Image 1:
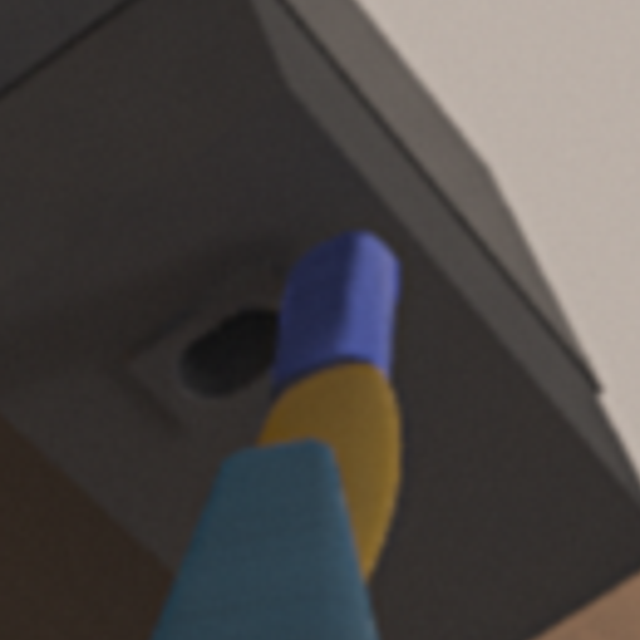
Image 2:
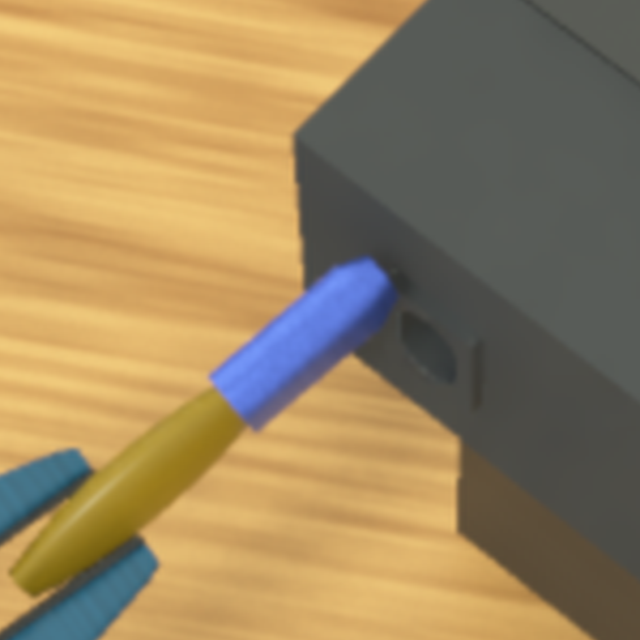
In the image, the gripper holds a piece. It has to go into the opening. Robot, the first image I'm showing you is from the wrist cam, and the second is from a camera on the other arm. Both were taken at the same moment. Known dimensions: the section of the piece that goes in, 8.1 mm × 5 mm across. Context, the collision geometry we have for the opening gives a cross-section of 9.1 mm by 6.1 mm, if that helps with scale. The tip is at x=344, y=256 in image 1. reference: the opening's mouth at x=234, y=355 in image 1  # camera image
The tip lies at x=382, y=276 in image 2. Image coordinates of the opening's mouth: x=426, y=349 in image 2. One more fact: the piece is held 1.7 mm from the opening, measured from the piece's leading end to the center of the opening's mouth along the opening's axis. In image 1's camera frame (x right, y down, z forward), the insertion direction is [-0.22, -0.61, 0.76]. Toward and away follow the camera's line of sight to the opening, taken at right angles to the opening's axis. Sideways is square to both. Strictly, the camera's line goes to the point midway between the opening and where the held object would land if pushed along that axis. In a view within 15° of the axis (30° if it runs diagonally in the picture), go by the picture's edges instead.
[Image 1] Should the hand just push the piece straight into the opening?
No. Swing the piece's tail end 16° right and 6° farther from the camera, pivoting on its tip. Roll it 3° counterclockwise, as seen from its tail end. Shift the piece 9.7 mm left and 6.3 mm farther from the camera. Then push it straight in.

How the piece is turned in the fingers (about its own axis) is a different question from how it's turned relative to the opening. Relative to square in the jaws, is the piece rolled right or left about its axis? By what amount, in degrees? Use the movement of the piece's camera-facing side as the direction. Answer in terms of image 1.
left, 19°
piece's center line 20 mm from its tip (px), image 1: x=324, y=436
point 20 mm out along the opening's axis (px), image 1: x=296, y=537
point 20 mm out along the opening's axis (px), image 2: x=263, y=517
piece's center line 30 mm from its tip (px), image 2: x=94, y=523
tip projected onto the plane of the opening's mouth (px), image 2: x=396, y=261
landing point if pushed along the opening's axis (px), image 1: x=338, y=242
